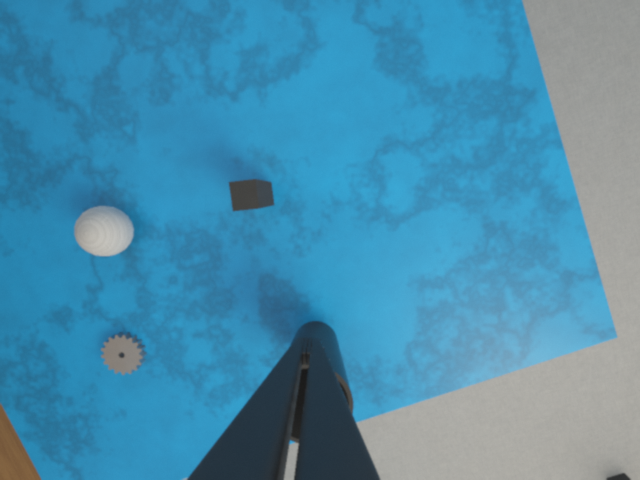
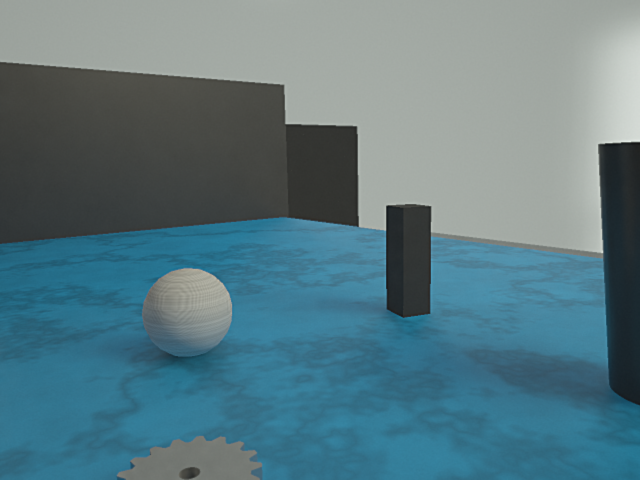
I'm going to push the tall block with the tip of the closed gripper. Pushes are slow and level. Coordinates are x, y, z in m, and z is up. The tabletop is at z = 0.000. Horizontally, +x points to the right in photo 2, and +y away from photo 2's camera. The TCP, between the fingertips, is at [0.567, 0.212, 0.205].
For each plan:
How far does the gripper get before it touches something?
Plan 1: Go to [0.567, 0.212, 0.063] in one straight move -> All the way
